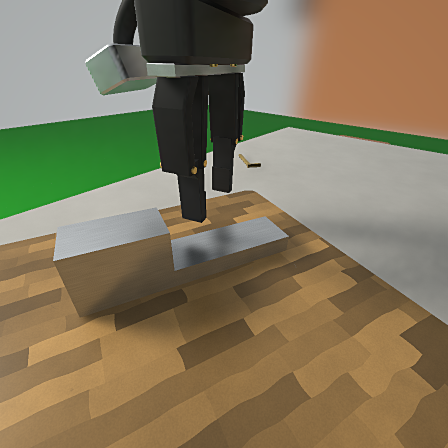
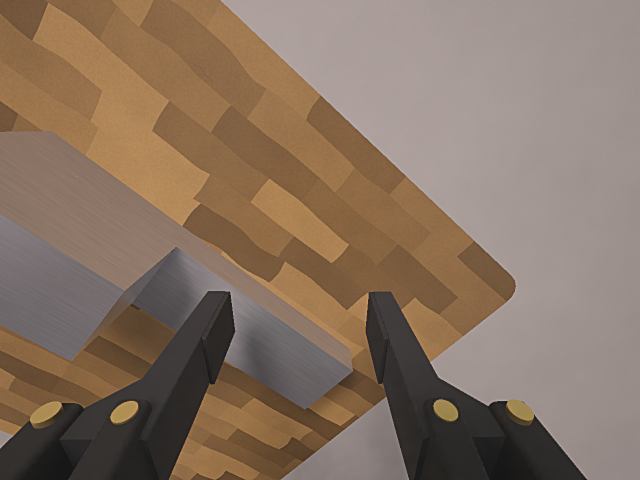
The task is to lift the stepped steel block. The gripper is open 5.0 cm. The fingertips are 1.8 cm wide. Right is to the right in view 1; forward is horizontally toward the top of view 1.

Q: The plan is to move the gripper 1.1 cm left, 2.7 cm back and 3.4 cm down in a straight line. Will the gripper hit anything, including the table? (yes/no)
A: yes
